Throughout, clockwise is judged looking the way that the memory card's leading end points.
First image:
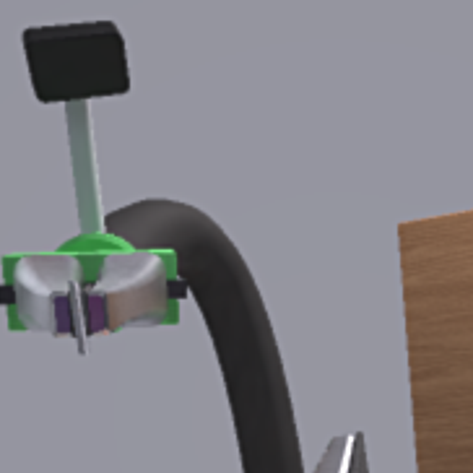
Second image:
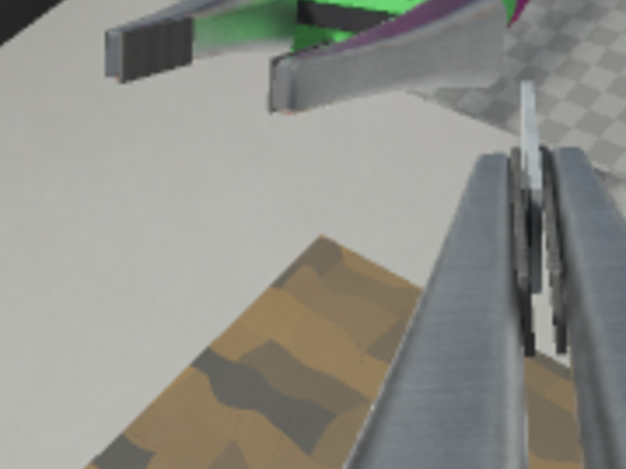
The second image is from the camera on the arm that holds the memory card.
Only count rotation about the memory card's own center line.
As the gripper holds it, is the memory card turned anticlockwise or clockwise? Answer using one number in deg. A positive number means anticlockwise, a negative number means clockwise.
-4
